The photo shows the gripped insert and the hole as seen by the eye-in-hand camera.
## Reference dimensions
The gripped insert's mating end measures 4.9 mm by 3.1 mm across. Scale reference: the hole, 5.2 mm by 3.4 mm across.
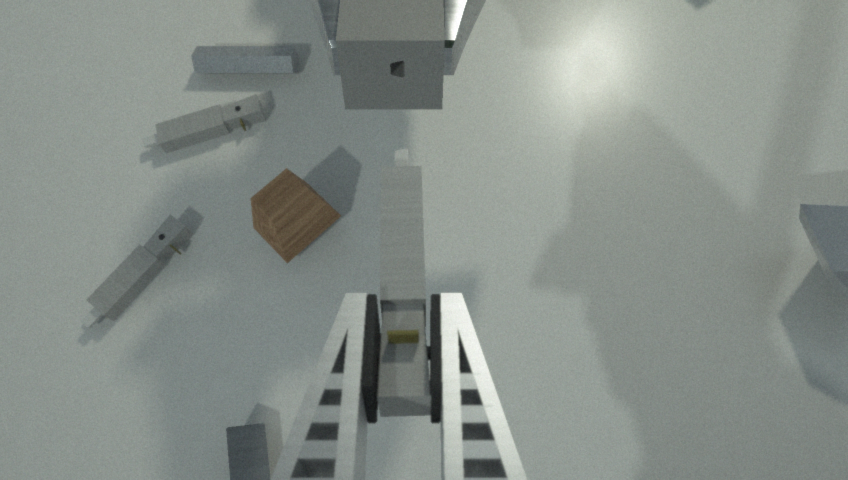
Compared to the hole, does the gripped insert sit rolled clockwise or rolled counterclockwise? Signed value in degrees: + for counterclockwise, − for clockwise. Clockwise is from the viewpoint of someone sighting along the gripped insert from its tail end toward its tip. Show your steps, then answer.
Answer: Across its tip, its midline runs from (395, 155) to (408, 155)
Matched to the hole, that would run from (395, 155) to (408, 155)
So it's rolled about 0°
So: 0

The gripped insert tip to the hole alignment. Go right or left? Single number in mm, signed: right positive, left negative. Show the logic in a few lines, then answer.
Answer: Tip at (401, 155), hole at (397, 69)
Gap along the axis ≈ 28.0 mm
Pushed straight in, it lands at (403, 66)
Its miss has a component of 6.3 px right
Scale that way ≈ 4.17 px/mm
Offset = 6.3 / 4.17 = 1.5 mm
So: -1.5

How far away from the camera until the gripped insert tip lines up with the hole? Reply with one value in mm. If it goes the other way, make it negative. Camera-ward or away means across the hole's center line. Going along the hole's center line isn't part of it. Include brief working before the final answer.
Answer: Tip at (401, 155), hole at (397, 69)
Gap along the axis ≈ 28.0 mm
Pushed straight in, it lands at (403, 66)
Its miss has a component of 3.3 px toward the camera
Scale that way ≈ 3.2 px/mm
Offset = 3.3 / 3.2 = 1.0 mm
So: 1.0

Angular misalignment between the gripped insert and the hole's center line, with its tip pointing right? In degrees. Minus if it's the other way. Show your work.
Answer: Tip at (401, 155)
50 mm back along its center line: (404, 373)
If it were straight, that would be at (396, 373)
The difference has a component of 8.0 px right
At about 5.72 px/mm, that's 8.0 / 5.72 = 1.4 mm
Its tail end leans asin(1.4 / 50) = 2° that way, so its tip points left
So: -2

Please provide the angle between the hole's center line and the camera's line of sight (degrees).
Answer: 42°

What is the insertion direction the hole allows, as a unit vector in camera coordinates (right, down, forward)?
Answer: [0.00, -0.83, 0.55]

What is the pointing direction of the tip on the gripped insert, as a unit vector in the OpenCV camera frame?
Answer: [-0.03, -0.83, 0.55]
